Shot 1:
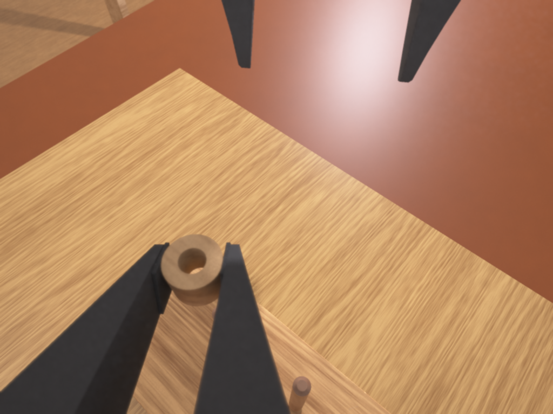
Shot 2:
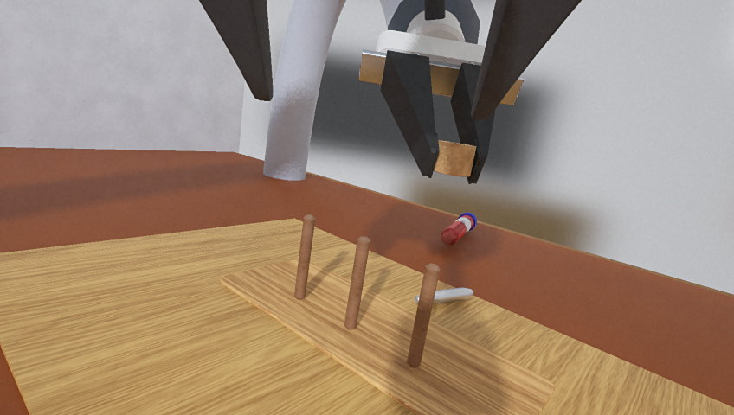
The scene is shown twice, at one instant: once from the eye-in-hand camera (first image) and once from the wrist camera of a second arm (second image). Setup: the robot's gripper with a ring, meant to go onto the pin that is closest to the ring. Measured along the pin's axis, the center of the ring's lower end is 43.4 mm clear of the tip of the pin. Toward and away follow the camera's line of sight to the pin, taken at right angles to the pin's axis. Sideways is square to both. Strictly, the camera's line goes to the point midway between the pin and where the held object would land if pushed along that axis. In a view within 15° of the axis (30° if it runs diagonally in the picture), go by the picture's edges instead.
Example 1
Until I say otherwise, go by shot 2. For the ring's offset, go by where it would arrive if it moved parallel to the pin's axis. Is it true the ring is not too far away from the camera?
No
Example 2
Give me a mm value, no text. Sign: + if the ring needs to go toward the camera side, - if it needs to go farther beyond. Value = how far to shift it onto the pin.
4.1
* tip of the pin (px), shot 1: (219, 312)
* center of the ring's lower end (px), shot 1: (200, 279)
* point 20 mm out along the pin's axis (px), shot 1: (213, 294)
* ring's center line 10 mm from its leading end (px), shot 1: (194, 266)
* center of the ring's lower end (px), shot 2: (450, 173)
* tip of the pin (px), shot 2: (433, 264)
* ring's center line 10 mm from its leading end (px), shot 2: (455, 151)
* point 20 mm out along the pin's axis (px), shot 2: (441, 224)
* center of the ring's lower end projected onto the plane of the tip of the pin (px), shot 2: (432, 262)
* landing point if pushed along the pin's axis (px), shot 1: (217, 322)
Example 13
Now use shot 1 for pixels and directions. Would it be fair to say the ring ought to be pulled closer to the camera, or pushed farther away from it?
pushed
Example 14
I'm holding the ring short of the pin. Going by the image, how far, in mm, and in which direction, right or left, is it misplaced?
2.2 mm, left
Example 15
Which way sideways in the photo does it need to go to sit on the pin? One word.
right
